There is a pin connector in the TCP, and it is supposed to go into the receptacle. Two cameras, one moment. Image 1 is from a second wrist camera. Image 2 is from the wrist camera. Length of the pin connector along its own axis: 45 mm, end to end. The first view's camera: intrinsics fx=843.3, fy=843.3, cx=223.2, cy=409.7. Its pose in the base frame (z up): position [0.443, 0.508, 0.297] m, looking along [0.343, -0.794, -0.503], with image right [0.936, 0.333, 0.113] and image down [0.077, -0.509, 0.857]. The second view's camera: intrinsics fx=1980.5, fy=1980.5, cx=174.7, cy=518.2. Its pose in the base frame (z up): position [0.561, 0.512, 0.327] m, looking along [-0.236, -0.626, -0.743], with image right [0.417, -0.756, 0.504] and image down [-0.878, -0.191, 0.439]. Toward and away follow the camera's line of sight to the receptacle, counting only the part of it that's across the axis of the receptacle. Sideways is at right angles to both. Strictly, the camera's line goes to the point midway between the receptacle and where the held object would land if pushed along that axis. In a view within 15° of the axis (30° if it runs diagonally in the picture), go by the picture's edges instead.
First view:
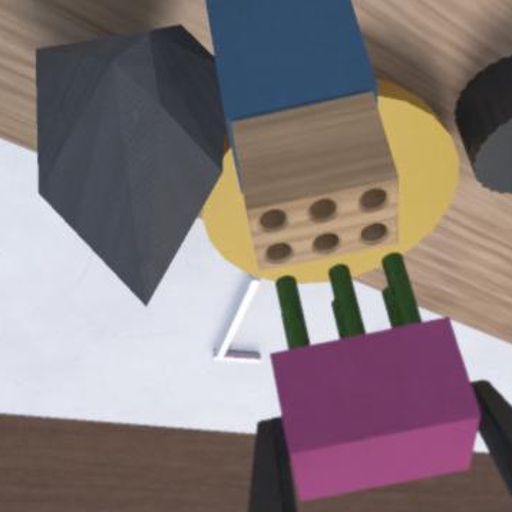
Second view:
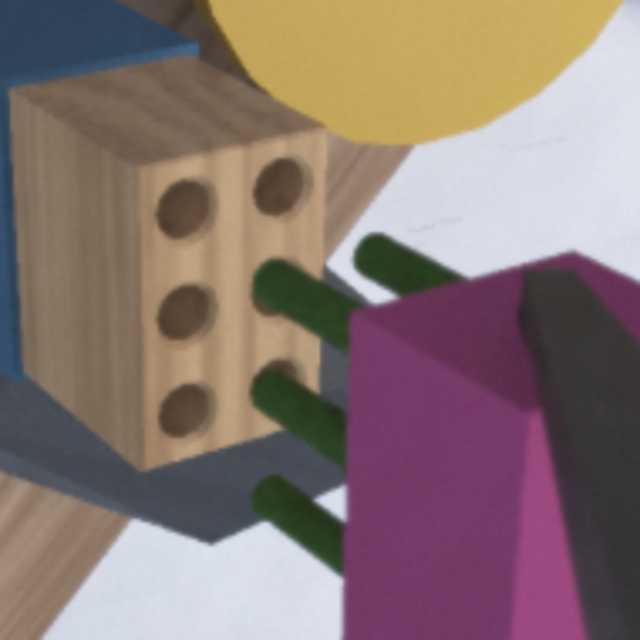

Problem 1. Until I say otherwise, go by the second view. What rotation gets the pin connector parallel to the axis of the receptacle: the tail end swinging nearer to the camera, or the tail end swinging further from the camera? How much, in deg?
0 degrees

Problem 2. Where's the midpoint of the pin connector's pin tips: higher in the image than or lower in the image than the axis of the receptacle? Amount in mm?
Lower, 1.2 mm

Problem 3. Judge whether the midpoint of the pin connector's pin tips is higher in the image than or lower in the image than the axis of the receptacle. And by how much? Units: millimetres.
Lower, 1.2 mm

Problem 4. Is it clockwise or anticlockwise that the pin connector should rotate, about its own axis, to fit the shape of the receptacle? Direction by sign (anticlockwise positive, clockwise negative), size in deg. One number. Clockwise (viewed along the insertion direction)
0

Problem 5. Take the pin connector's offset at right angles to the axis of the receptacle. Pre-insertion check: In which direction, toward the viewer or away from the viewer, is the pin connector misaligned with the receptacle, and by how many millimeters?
Toward the viewer, 1.5 mm

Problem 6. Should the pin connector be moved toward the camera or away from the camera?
away from the camera
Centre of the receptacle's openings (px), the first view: (325, 227)
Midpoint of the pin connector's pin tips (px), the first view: (339, 286)
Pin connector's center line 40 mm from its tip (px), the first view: (378, 440)
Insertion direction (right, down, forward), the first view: [-0.11, -0.86, 0.50]
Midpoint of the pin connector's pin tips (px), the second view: (319, 376)
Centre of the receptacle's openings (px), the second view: (233, 303)
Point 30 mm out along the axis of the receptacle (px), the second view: (394, 412)
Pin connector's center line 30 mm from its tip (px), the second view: (510, 498)
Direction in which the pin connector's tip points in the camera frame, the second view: [-0.52, -0.42, 0.74]
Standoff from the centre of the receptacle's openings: 19.8 mm
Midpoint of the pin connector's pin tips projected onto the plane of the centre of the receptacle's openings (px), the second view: (218, 306)
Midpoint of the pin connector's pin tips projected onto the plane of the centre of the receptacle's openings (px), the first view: (324, 222)

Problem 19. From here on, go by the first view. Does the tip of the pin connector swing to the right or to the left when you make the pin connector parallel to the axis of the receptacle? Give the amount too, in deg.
Right, 1 degree

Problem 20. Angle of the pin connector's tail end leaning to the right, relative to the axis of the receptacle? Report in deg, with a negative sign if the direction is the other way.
1

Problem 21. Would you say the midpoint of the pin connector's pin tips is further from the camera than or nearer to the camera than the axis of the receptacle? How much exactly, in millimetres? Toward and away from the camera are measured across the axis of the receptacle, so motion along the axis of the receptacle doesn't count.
Nearer, 2.0 mm

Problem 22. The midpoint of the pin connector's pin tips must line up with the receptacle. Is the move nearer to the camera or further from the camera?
Further

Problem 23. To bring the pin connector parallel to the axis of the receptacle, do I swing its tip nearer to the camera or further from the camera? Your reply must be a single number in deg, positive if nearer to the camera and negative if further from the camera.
-1
